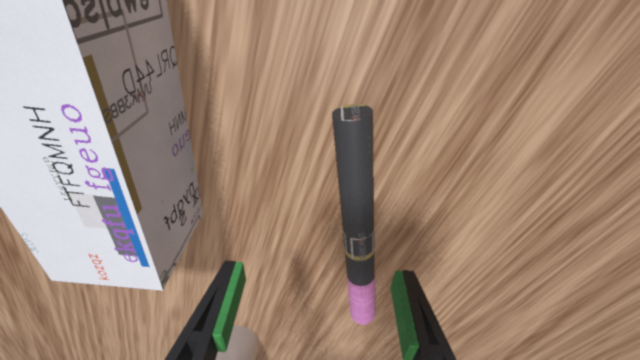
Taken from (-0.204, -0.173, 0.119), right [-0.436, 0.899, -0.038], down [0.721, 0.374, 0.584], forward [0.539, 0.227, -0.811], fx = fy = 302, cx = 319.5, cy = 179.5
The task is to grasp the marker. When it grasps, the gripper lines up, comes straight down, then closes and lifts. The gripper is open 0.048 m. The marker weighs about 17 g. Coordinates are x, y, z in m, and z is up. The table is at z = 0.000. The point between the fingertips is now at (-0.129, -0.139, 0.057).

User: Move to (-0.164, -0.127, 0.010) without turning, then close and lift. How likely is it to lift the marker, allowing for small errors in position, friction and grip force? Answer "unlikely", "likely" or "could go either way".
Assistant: could go either way

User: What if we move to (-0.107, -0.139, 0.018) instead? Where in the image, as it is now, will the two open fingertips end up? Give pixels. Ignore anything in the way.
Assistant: (251, 227) and (353, 233)

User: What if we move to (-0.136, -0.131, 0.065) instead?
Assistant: (274, 288) and (435, 297)
